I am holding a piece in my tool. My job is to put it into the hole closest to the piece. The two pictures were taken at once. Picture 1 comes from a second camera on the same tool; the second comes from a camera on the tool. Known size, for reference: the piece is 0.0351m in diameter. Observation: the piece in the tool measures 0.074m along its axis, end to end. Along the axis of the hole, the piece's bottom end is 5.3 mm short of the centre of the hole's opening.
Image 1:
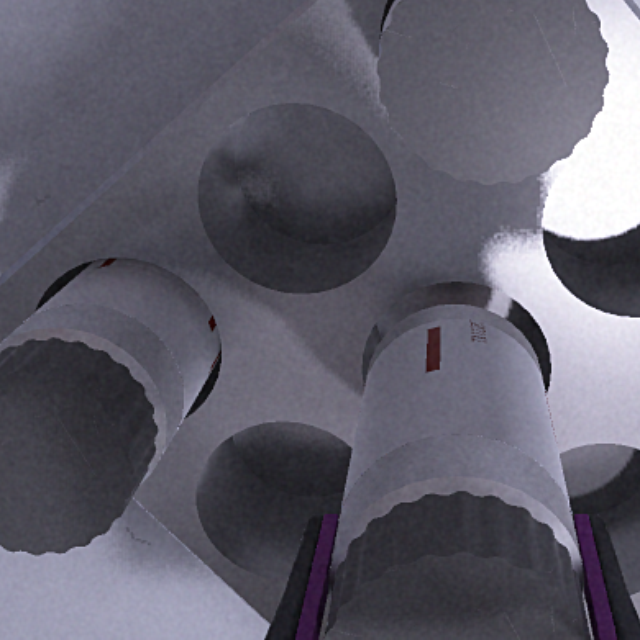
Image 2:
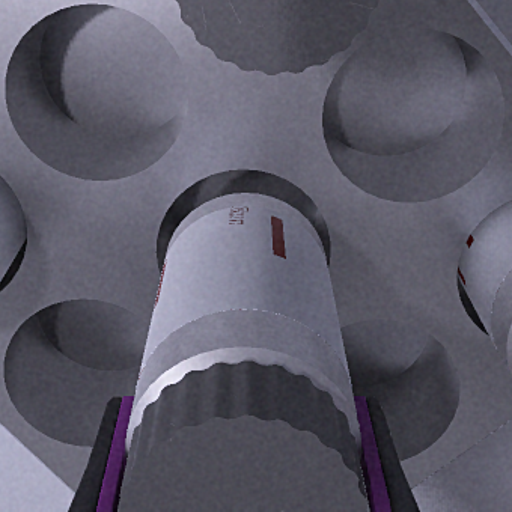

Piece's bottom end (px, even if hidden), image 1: [454, 380]
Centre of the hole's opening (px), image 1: [456, 370]
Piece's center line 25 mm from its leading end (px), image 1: [455, 448]
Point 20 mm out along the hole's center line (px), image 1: [456, 419]
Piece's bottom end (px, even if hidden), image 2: [245, 264]
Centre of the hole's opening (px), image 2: [243, 251]
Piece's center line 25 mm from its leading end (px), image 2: [245, 324]
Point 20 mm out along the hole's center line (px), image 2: [243, 296]
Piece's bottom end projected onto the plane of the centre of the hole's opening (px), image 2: [245, 253]
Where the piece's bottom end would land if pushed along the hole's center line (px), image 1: [454, 368]
